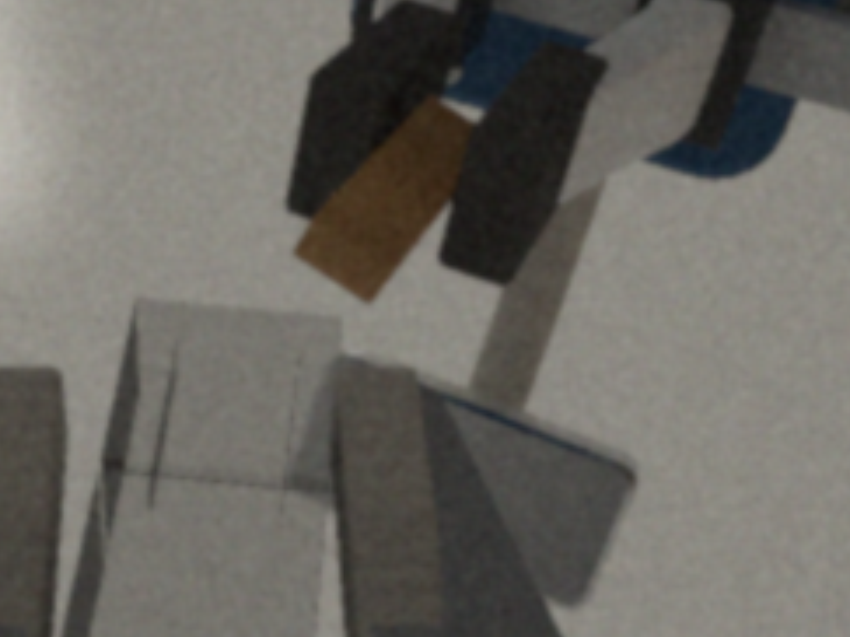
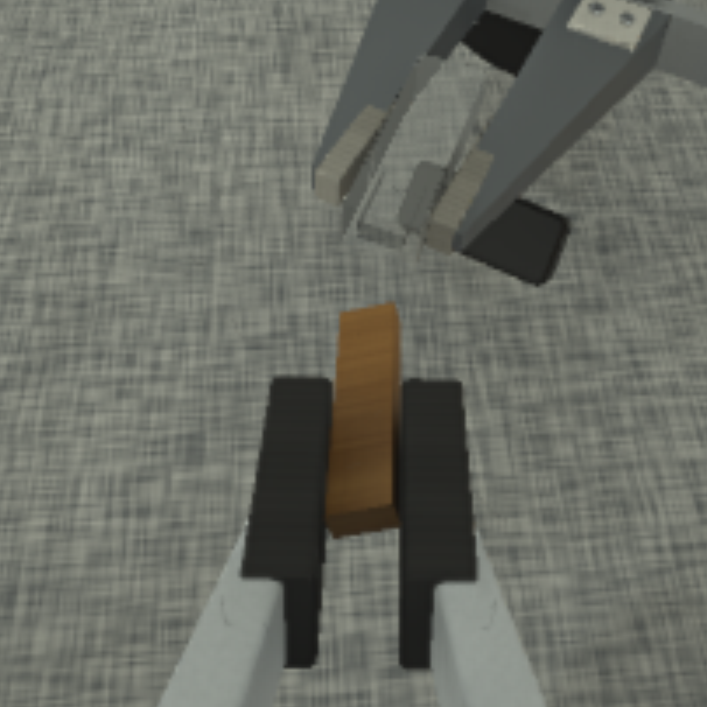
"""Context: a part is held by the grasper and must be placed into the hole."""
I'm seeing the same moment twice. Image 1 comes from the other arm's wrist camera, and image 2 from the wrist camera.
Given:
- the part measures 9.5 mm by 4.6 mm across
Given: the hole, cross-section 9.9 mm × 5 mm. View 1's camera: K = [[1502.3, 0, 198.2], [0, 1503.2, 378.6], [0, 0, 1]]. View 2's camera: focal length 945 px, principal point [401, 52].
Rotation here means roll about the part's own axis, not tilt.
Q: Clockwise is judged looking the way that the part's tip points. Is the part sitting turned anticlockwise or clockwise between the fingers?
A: Anticlockwise
